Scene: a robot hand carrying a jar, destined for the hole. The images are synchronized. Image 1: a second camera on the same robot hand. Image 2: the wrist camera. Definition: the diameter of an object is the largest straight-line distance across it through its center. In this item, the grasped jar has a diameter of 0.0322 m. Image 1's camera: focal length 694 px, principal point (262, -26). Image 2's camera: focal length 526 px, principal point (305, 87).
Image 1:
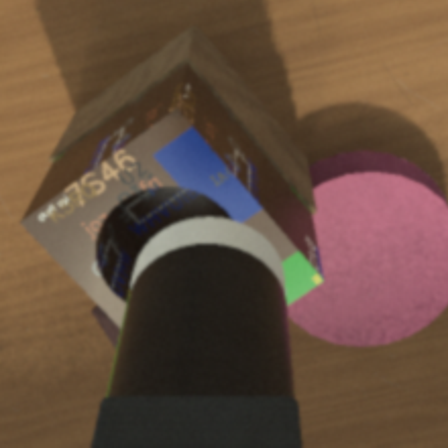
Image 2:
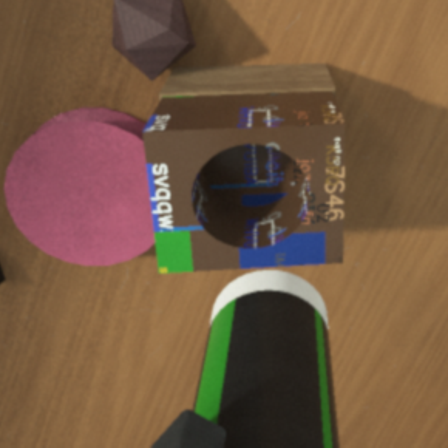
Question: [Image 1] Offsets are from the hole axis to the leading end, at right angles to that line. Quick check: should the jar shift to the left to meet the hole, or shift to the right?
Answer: It should shift to the left.

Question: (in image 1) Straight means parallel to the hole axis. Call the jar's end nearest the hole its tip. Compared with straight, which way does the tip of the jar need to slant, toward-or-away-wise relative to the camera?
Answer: Away from the camera

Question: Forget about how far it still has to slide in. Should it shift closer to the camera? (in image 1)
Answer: No

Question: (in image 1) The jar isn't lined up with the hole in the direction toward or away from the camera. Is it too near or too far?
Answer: Too near
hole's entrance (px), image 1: (169, 252)
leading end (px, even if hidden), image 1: (209, 275)
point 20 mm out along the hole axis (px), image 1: (160, 303)
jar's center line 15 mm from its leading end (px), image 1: (206, 329)
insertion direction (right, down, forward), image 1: [-0.03, -0.22, 0.98]
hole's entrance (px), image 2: (251, 198)
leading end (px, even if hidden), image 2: (270, 314)
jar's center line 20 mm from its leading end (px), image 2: (267, 370)
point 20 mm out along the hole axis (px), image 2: (249, 232)
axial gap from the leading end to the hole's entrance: 31.7 mm
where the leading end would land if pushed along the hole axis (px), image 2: (269, 248)
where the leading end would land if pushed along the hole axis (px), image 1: (215, 197)

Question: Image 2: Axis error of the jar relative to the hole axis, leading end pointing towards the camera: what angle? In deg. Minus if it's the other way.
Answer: -2

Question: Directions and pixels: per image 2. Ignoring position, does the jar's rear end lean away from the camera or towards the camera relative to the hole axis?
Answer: towards
